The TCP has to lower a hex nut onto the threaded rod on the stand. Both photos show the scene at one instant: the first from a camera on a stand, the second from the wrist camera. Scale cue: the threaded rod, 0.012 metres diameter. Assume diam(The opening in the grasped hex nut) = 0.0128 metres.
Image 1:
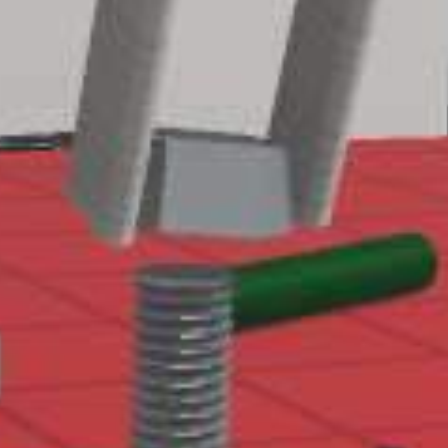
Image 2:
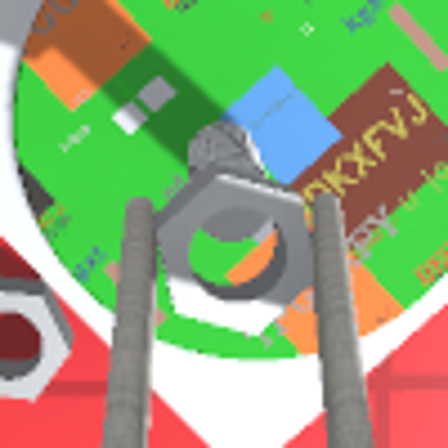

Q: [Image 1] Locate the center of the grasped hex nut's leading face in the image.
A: (196, 226)

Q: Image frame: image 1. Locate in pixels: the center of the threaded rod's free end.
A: (184, 271)

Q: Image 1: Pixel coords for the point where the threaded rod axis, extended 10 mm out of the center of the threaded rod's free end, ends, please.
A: (186, 185)

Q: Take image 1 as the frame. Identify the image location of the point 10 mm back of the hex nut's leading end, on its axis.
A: (205, 139)

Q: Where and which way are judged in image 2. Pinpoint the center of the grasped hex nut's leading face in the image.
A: (228, 239)

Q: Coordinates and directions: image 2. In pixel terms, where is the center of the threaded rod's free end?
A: (231, 202)

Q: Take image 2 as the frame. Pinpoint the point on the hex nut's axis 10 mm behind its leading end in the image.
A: (238, 255)

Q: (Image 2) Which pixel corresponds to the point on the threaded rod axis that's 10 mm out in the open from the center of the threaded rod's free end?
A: (233, 217)

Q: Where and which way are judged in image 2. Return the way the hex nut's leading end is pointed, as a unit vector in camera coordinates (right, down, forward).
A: [-0.13, 0.00, 0.99]

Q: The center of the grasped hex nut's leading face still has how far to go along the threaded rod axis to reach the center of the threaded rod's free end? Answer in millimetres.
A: 5.9 mm

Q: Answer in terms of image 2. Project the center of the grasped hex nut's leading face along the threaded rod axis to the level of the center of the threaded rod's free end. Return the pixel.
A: (227, 230)

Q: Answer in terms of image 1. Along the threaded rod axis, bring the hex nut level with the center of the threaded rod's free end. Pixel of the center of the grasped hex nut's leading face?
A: (195, 277)

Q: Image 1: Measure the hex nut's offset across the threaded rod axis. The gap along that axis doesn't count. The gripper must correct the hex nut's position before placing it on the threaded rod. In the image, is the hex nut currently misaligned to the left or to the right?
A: To the right

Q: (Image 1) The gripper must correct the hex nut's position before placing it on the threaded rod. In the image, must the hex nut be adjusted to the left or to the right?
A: To the left

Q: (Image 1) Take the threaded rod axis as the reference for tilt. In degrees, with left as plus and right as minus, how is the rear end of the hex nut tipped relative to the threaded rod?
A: -3.8°

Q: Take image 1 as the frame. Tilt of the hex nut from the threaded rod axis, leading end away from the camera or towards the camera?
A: Towards

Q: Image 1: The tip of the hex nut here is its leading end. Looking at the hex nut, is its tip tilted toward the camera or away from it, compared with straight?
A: toward

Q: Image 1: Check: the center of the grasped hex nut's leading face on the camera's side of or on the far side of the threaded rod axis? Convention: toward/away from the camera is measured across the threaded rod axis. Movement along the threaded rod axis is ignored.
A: Camera's side

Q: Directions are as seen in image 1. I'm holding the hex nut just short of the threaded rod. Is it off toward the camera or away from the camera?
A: It's off toward the camera.
